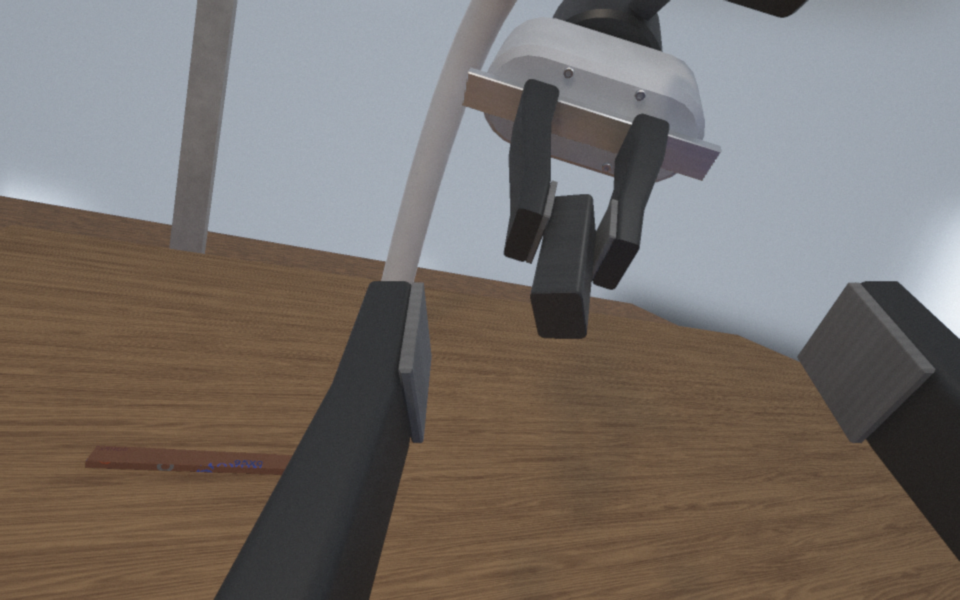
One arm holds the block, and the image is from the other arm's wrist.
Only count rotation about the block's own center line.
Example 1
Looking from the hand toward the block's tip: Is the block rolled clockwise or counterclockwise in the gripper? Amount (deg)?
25° clockwise
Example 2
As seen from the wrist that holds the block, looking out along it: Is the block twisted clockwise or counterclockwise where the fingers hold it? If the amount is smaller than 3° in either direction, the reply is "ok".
clockwise
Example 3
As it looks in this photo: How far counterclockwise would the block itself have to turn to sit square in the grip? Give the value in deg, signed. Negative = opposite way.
-25
